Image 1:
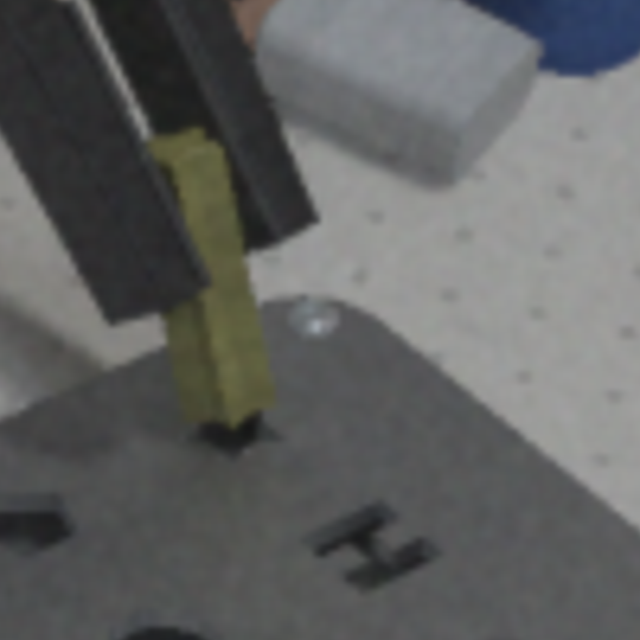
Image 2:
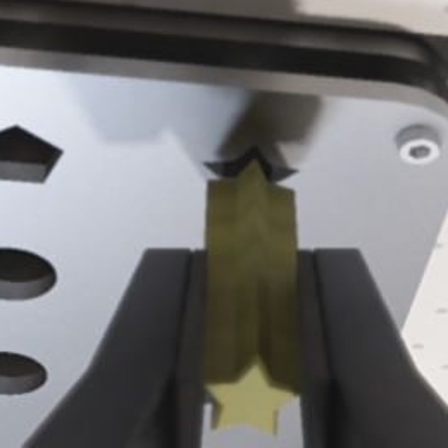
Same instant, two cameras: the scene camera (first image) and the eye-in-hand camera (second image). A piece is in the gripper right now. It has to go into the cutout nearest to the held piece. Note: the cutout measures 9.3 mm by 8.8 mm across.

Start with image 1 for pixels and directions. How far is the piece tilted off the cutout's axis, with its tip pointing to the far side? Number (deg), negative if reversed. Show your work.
If it were straight, the piece would be seen about 51° from end-on
It's seen about 64° from end-on
Its rear end leans 64 - 51 = 13° to the far side, so its tip points to the near side
So: -13
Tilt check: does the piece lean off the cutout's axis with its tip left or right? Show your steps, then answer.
Tip at (231, 409)
20 mm back along its center line: (189, 217)
If it were straight, that would be at (236, 239)
The difference has a component of 48.1 px left
At about 11.02 px/mm, that's 48.1 / 11.02 = 4.4 mm
Its rear end leans asin(4.4 / 20) = 13° that way, so its tip points right
So: right
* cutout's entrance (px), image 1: (231, 427)
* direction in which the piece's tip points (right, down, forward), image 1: [0.24, 0.89, 0.39]
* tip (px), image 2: (248, 194)
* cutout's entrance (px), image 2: (249, 176)
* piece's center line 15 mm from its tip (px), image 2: (249, 297)
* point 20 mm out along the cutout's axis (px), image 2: (248, 362)
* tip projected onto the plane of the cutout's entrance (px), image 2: (249, 176)
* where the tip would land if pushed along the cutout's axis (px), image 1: (231, 427)
